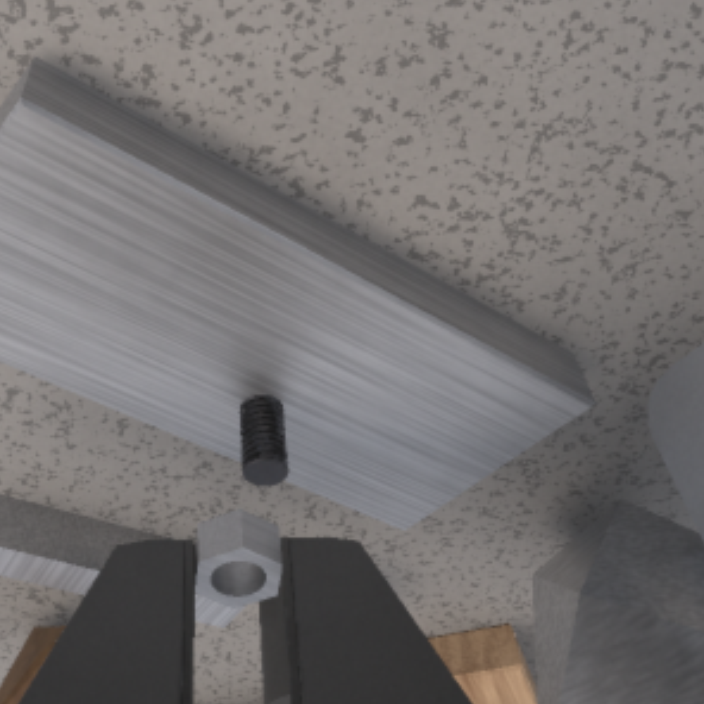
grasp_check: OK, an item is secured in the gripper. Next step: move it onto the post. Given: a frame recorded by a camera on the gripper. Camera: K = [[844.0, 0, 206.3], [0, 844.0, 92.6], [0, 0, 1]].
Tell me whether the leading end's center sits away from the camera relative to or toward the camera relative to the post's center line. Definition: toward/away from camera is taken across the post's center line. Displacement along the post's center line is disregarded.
away
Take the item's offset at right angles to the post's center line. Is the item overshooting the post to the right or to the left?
left
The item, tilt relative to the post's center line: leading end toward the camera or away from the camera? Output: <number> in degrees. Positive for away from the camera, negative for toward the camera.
7
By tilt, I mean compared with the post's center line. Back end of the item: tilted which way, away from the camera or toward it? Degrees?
Toward the camera, 7°
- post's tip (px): (265, 474)
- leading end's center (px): (236, 537)
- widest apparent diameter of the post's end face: 46 px
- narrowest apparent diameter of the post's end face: 27 px
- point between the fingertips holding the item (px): (237, 546)
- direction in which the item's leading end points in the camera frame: [-0.02, -0.45, 0.89]
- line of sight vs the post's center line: 58°
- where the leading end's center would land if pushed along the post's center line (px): (234, 486)
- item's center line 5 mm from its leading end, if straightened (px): (237, 581)
